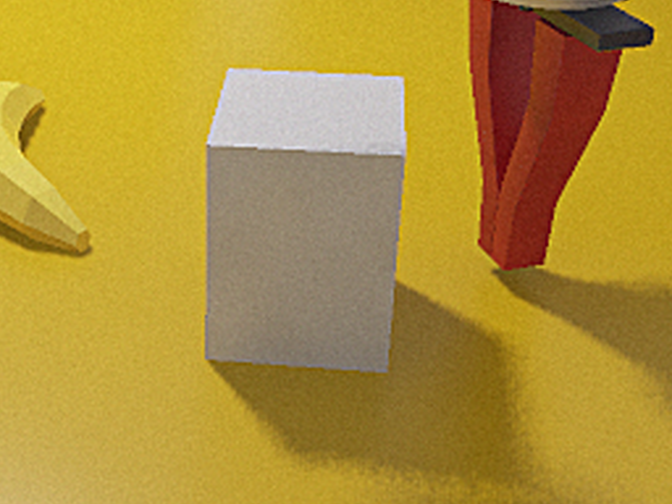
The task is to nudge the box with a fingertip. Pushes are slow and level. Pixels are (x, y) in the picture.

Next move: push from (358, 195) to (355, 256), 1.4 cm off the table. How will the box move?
It slides, and turns clockwise by about 40° (seen from above).
